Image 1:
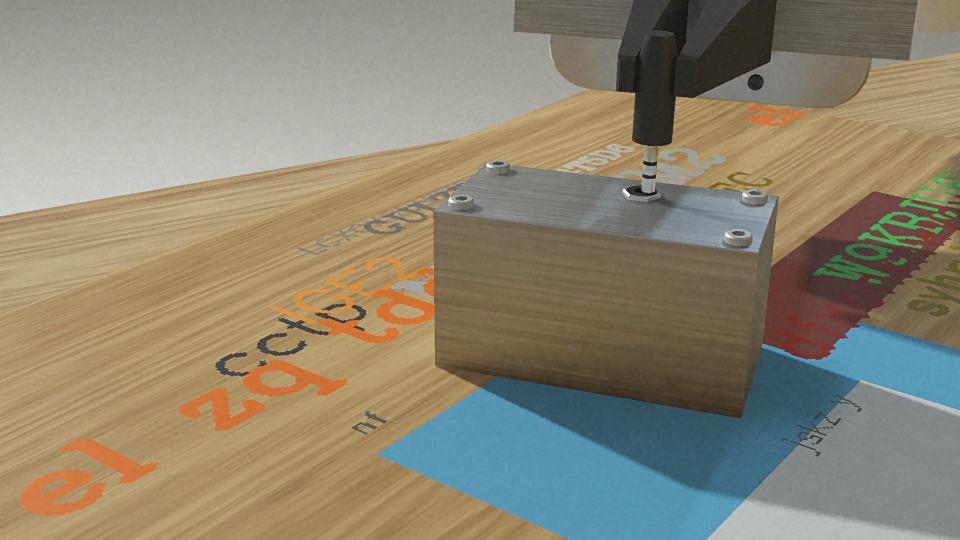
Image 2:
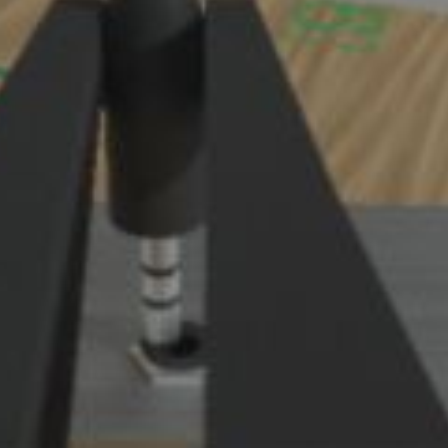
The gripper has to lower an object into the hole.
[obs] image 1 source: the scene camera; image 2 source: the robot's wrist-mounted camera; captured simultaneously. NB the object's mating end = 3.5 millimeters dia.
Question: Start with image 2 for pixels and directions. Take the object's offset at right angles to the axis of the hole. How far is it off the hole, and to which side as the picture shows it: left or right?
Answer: 1.7 mm to the left

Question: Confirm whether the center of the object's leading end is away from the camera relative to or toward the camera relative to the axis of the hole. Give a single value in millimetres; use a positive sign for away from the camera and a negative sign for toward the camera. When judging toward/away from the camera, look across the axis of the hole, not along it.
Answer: 1.1

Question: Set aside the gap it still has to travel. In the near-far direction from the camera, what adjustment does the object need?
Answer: Move it nearer the camera.

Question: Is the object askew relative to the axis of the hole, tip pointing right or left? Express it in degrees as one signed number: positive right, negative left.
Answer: 1
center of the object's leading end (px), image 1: [647, 192]
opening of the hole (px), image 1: [641, 190]
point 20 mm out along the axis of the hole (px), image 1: [646, 115]
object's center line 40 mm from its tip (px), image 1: [660, 37]
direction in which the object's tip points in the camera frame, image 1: [-0.02, 0.91, 0.40]
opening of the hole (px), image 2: [180, 345]
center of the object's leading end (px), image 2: [162, 337]
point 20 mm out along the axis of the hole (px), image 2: [177, 161]
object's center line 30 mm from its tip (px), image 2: [154, 59]
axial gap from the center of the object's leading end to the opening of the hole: 0.2 mm
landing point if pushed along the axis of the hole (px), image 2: [162, 338]
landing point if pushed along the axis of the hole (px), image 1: [647, 192]
